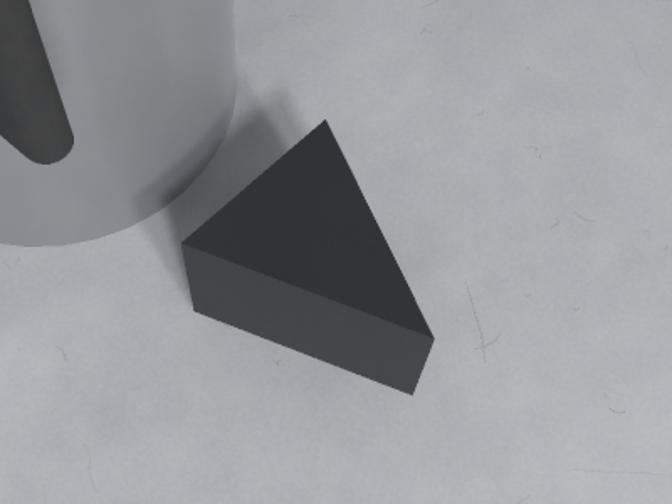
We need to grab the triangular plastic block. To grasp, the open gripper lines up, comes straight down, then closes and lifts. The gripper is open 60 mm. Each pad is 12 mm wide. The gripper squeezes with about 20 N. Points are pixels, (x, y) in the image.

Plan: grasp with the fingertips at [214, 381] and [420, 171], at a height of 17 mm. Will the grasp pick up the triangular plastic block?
Yes
